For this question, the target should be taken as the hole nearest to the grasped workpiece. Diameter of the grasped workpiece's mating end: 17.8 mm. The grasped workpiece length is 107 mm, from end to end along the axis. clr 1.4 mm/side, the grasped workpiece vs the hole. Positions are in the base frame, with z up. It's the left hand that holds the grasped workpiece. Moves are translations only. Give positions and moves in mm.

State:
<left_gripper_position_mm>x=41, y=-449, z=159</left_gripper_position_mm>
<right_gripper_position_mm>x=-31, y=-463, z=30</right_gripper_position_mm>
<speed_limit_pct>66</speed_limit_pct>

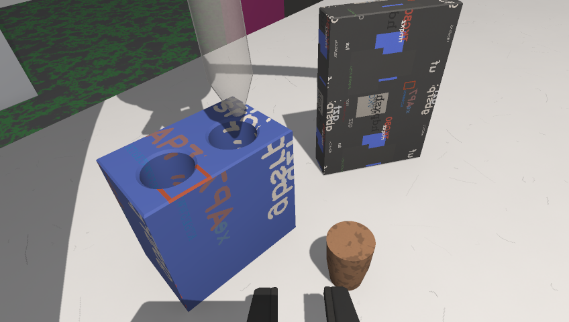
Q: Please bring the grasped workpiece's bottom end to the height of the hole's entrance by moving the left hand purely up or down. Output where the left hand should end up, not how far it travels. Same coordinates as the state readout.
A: x=41, y=-449, z=152
